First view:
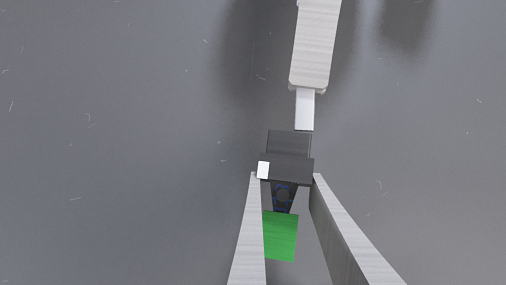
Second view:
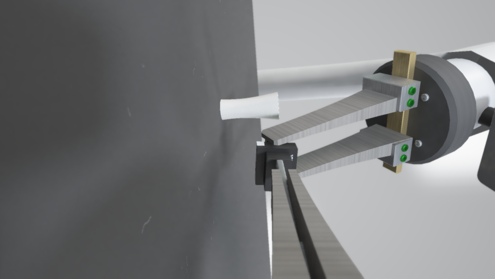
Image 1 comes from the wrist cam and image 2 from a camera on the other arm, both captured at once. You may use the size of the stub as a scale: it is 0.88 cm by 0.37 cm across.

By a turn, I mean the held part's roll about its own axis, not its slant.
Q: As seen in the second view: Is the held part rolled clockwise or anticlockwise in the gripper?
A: Clockwise
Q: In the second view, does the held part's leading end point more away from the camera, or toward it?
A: Toward
